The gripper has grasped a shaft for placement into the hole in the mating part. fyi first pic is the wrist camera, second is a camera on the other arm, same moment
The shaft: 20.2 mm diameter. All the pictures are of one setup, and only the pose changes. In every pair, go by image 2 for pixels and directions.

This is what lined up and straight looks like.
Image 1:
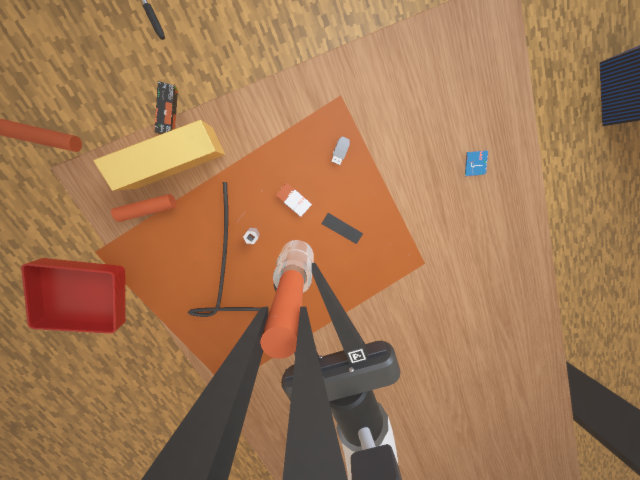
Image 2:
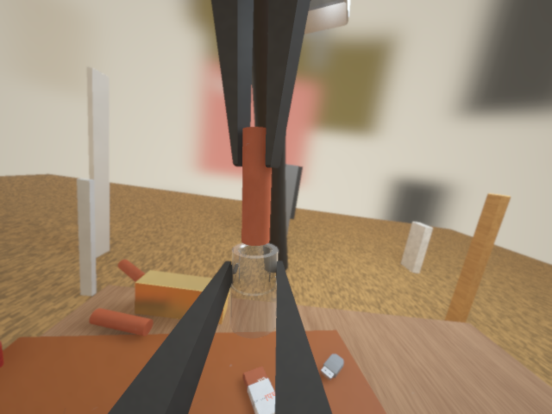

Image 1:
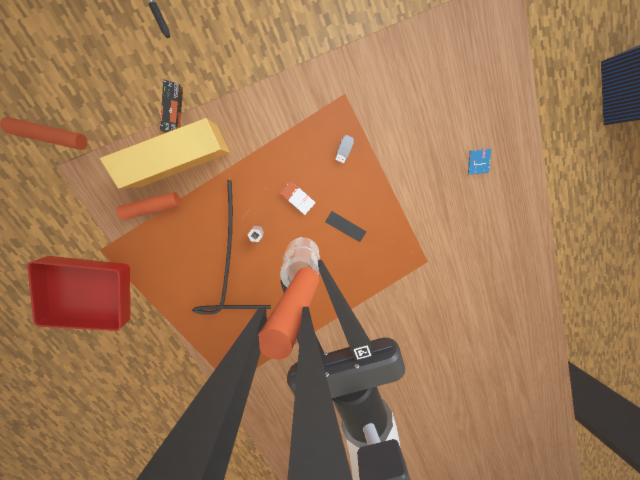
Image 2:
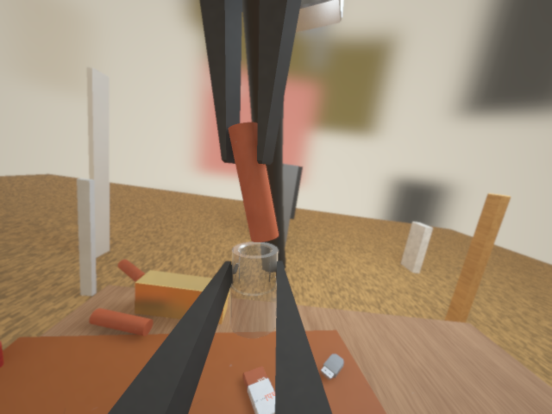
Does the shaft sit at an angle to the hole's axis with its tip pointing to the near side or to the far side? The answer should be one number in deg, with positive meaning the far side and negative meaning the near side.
-2
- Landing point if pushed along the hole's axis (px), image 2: (264, 250)

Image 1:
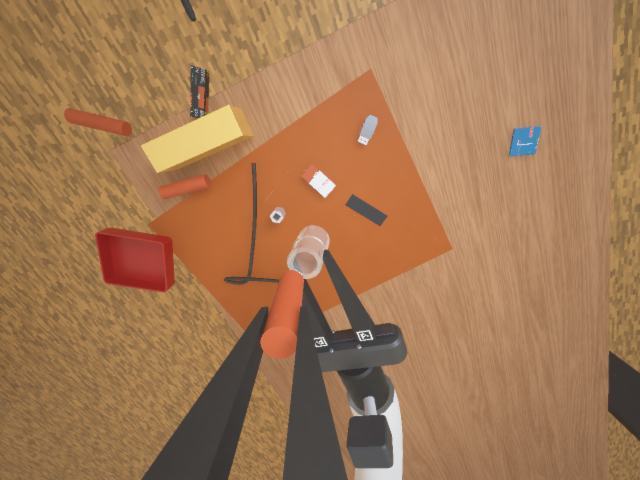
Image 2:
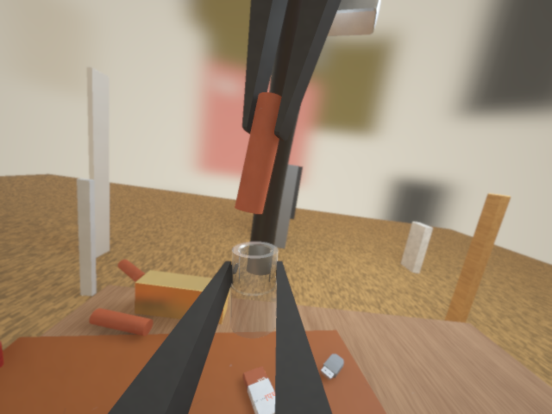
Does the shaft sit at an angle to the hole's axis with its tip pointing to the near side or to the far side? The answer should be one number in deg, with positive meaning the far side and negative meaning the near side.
-2
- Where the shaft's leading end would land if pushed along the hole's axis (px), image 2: (247, 248)

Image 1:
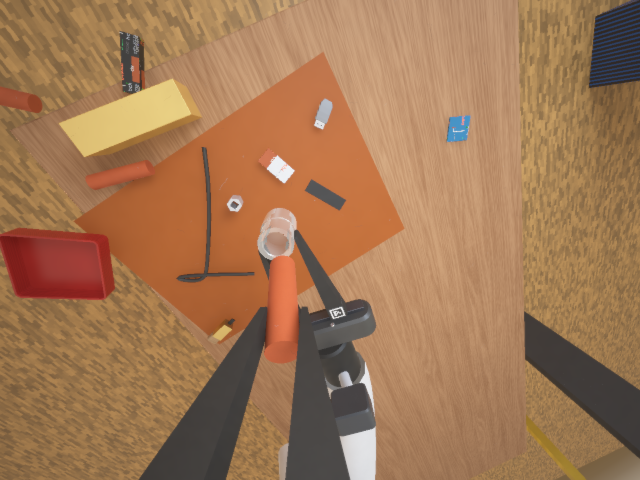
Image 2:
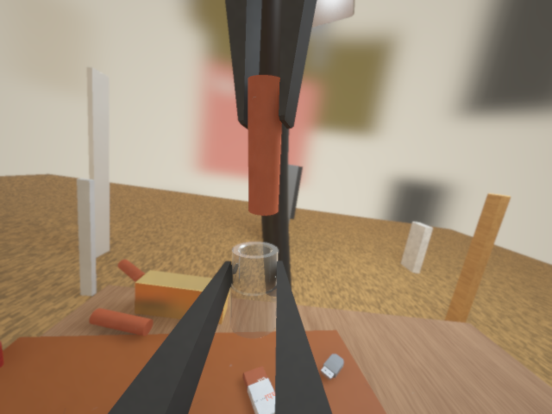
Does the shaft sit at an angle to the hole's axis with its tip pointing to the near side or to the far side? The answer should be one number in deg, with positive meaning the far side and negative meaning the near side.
9
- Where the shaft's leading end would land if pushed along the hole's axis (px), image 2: (262, 253)
